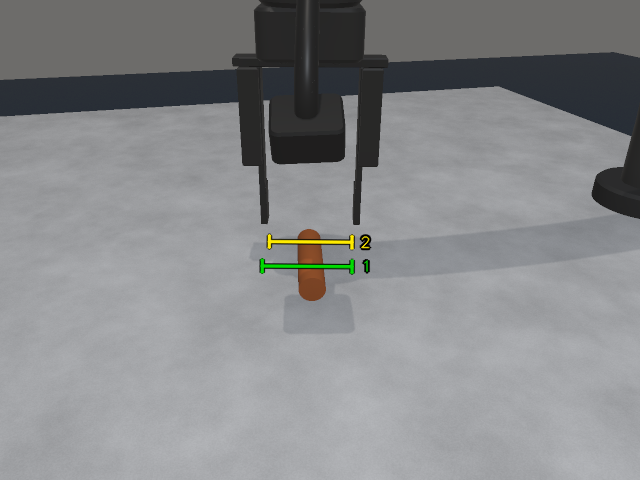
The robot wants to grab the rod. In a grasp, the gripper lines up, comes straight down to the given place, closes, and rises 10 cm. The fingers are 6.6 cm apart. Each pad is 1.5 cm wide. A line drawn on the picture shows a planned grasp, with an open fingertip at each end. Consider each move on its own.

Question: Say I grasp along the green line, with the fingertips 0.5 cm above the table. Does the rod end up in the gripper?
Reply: Yes.

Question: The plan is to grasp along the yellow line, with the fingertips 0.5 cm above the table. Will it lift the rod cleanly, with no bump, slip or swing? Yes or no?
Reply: Yes
